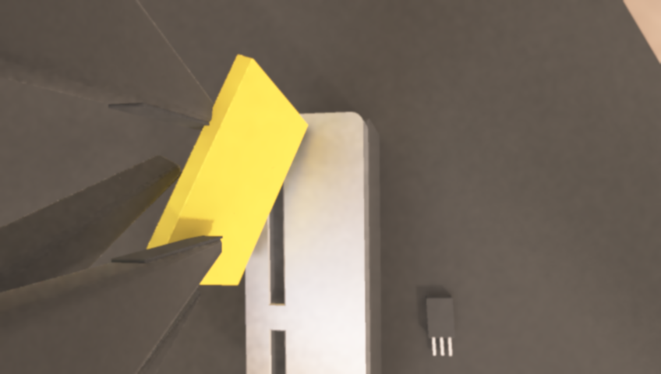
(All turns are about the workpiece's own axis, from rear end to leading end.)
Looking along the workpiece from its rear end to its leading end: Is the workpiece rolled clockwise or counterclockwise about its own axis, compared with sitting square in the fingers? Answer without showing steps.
Clockwise
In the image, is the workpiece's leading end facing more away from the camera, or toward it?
Away
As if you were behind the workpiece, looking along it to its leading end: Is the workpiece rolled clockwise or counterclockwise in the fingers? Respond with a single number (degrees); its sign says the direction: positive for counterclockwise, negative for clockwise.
-21
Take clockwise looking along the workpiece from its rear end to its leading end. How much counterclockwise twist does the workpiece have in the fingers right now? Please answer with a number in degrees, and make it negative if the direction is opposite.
-21
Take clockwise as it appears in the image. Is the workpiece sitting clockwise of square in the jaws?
Yes
